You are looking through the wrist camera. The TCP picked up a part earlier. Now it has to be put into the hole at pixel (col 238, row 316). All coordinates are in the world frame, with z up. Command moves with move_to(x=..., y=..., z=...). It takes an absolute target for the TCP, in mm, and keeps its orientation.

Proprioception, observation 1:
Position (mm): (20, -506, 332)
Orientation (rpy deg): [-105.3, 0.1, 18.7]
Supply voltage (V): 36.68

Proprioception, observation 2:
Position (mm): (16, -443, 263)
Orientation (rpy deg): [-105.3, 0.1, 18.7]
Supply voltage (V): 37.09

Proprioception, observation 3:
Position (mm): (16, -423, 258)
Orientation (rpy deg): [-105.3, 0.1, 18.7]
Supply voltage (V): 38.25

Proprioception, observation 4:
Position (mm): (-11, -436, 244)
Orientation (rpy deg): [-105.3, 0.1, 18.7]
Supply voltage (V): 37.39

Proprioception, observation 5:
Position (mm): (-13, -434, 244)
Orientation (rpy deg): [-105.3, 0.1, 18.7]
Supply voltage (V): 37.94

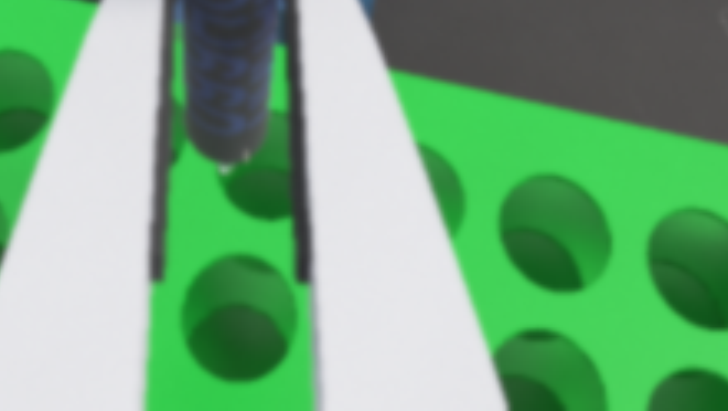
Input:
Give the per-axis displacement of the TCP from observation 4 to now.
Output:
(-2, 2, 0)

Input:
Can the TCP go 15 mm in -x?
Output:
move_to(x=-28, y=-434, z=244)
